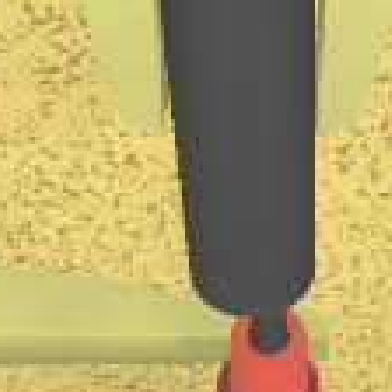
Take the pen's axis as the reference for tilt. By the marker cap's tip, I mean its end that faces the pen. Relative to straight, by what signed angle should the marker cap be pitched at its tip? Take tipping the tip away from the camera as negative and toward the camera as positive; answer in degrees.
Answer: -7°
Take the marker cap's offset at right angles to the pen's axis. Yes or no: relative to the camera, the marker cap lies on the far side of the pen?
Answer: No
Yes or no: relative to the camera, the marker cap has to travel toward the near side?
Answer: No
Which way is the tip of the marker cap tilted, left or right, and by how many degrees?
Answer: Right, 2 degrees
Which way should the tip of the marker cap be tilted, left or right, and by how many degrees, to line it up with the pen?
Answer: Left, 2 degrees
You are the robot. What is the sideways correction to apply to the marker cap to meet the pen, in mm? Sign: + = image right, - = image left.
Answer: +2.3 mm
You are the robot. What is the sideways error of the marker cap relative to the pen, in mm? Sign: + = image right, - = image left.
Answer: -2.3 mm
